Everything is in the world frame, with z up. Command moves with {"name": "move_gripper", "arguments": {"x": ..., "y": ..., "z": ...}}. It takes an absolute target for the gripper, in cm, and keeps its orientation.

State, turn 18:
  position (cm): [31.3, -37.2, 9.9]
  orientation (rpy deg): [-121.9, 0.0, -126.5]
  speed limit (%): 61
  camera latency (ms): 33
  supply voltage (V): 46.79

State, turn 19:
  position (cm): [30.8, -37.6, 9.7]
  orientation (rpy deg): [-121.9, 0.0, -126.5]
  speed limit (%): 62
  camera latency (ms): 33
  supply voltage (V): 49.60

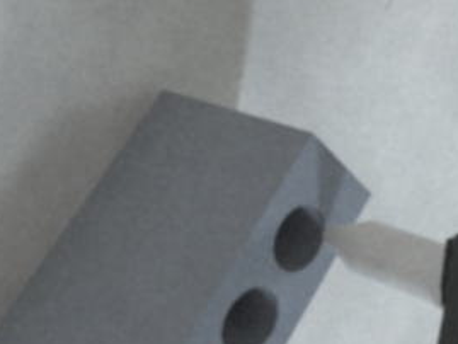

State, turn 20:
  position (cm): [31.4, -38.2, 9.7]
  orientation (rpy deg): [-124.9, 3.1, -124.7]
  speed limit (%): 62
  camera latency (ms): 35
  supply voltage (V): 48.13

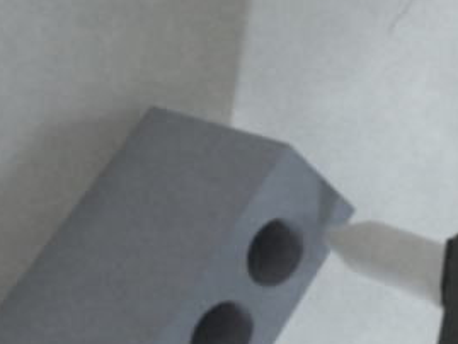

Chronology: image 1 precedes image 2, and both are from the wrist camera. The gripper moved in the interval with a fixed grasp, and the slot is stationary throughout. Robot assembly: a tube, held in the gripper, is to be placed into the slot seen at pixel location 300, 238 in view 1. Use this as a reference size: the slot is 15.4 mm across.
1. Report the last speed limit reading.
62%
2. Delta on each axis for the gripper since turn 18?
[0.1, -1.0, -0.2]
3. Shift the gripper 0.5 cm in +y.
{"name": "move_gripper", "arguments": {"x": 31.4, "y": -37.7, "z": 9.7}}
